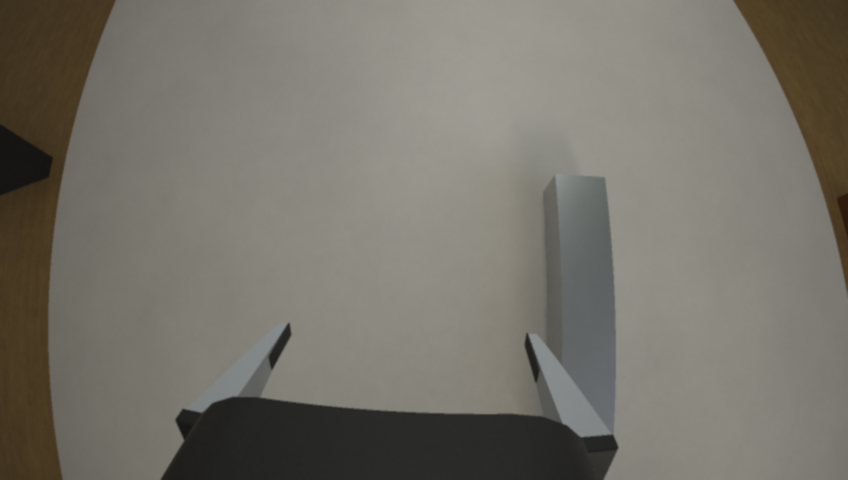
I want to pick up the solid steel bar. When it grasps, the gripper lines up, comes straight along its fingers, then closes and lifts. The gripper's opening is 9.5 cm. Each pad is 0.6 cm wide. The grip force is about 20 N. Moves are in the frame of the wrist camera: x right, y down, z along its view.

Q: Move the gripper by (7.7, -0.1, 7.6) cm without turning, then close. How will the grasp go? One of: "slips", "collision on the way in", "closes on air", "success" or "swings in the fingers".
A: success

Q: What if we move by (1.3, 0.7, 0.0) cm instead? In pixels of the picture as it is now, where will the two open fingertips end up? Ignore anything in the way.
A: (321, 347) and (555, 354)

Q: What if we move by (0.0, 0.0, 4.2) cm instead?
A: (316, 311) and (505, 319)
